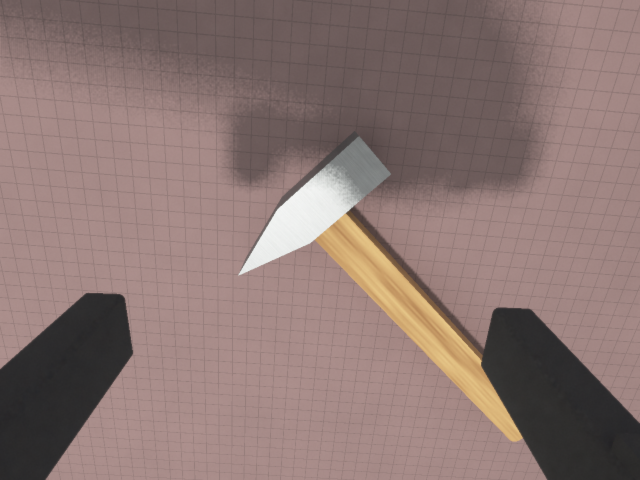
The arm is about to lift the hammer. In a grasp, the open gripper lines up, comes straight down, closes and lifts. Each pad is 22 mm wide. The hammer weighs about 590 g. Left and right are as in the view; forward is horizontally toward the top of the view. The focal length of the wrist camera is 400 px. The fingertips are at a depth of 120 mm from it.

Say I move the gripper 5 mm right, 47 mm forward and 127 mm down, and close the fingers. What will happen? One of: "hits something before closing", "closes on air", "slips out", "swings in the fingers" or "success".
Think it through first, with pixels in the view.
Open fingertips: [225, 124] and [417, 132]
Their height above the table: 20 mm
Way in: clear.
The fingers overlap it by 8 mm from their tips.
They meet a corner or a slope.
That's too steep for friction to hold.
Answer: slips out

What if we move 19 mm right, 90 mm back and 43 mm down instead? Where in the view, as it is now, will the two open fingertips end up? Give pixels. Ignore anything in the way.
[242, 436] and [463, 443]
